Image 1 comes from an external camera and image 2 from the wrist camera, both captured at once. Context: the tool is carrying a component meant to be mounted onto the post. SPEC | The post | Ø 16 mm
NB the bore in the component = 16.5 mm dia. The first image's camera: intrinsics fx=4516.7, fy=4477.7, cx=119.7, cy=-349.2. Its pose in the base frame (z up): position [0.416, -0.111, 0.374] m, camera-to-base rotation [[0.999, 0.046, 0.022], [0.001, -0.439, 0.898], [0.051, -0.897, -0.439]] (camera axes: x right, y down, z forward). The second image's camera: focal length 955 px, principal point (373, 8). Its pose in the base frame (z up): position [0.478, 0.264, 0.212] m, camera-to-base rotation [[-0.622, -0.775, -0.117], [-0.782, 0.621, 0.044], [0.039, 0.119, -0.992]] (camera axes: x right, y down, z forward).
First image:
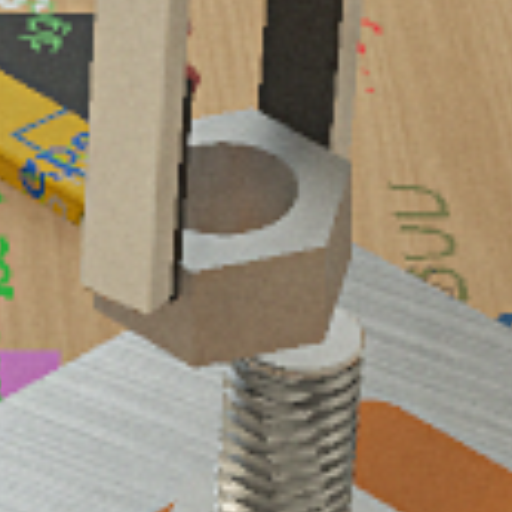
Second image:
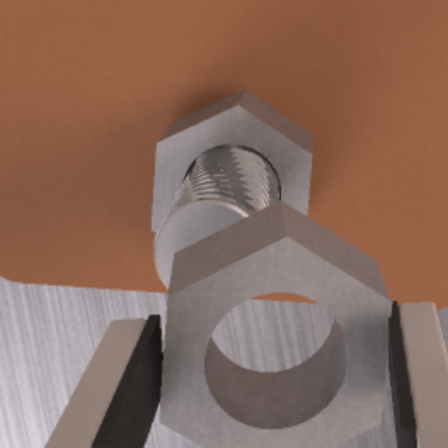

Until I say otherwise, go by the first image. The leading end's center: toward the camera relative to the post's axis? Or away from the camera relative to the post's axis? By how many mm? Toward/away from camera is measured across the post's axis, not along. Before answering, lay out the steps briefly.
The first image: leading end at (223, 285), post at (296, 331)
The second image: leading end at (271, 311), post at (209, 255)
Let g be the gap along the axis, d the offset away from the first image's camera, and s the offset to the right in the first image
s ≈ -8.5 mm
In the first image it looks 4.3 mm out along the axis: 0.82 g + 0.57 d + 0.01 s = 4.3
In the second image it looks 9.9 mm across the axis (right is positive): -0.59 d - 0.81 s = 9.9
Solving: g = 8.9 mm, d = -5.1 mm
So: toward, 5.1 mm

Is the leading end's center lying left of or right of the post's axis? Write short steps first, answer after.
Leading end at (223, 285), post at (296, 331)
Gap along the axis ≈ 8.8 mm
Pushed straight on, it lands at (218, 351)
Its miss has a component of 76.4 px left
Scale that way ≈ 9.0 px/mm
Offset = 76.4 / 9.0 = 8.5 mm
So: left

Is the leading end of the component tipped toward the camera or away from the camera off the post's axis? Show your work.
If it were straight, the component would be seen about 56° from end-on
It's seen about 51° from end-on
Its back end leans 56 - 51 = 5° toward the camera, so its leading end points away from the camera
So: away
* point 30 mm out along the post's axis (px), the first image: (315, 104)
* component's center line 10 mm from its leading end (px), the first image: (223, 214)
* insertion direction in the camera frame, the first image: [-0.05, 0.90, 0.44]
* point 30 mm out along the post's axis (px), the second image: (172, 362)
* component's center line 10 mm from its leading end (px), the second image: (275, 347)
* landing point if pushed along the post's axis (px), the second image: (276, 283)
